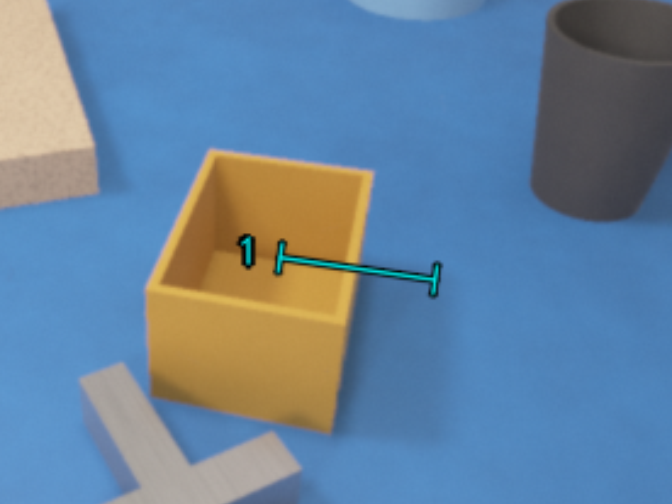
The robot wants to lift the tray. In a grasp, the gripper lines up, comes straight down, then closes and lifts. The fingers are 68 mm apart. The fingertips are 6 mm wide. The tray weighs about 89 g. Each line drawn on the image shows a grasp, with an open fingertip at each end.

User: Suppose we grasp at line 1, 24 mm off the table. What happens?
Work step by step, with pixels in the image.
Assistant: Open fingertips: [280, 257] and [435, 279]
Way in: clear.
The fingers overlap it by 35 mm from their tips.
Width at the pads: 3 mm
Once gripped, the pads press on it head-on.
Weight: about 89 g
Center of mass: [265, 290], 43 mm horizontally from the middle of where it's gripped
The pads can hold that.
Answer: It's held firmly, and lifts cleanly.
